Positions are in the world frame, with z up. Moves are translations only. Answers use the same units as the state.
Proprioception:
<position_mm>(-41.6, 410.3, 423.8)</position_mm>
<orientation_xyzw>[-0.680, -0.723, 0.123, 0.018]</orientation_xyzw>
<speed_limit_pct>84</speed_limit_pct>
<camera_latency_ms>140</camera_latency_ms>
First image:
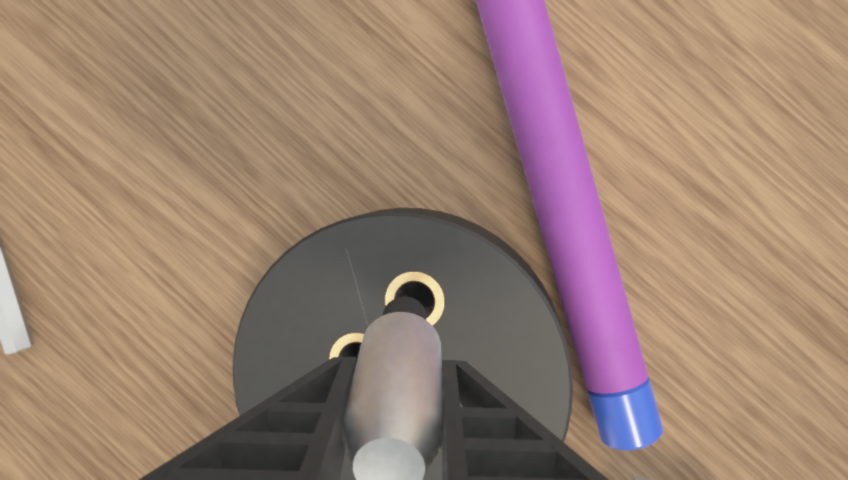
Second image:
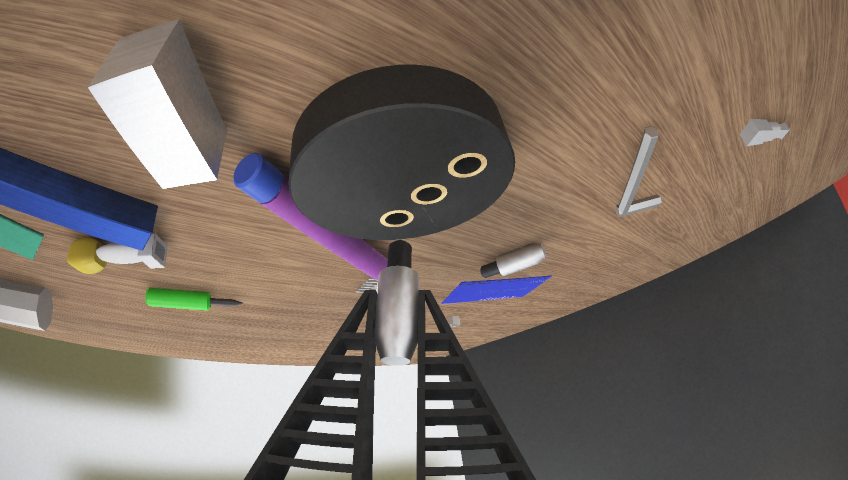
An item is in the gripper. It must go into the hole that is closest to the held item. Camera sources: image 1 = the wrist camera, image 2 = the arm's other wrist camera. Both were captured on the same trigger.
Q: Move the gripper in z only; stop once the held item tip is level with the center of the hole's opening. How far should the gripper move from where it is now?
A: (0.0, 0.0, -11.3)
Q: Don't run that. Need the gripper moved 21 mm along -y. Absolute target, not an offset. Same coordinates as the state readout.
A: (-41.6, 389.3, 423.8)
